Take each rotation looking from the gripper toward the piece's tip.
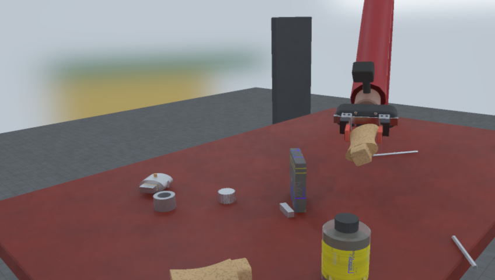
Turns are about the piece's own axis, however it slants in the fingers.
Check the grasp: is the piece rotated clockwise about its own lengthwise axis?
Yes
